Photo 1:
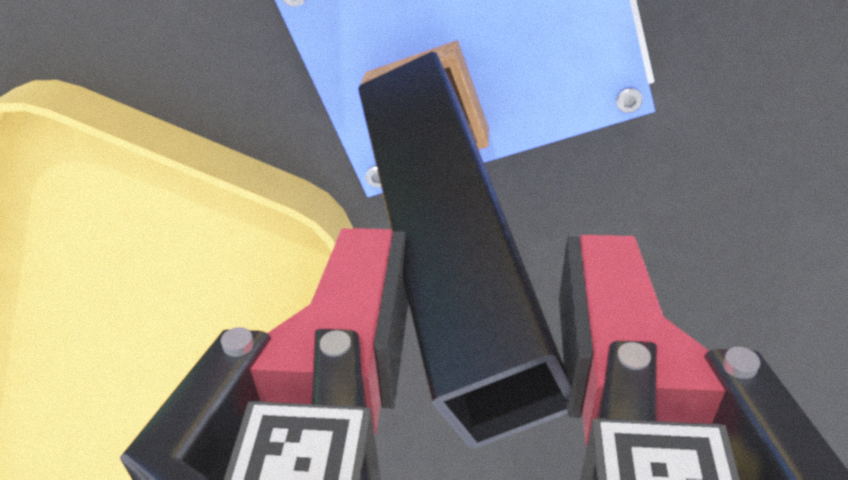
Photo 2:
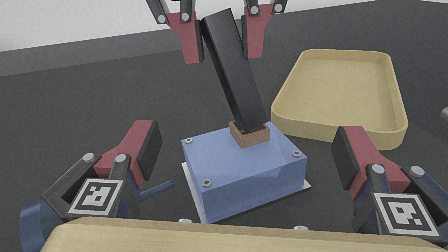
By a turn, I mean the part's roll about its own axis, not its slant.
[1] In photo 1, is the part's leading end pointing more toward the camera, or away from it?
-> Away

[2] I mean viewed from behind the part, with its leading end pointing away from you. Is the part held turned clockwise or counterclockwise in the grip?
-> Counterclockwise

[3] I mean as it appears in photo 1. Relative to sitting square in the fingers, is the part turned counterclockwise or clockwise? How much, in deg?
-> 19° counterclockwise

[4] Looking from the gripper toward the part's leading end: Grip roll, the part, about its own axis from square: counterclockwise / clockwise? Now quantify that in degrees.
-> 19° counterclockwise
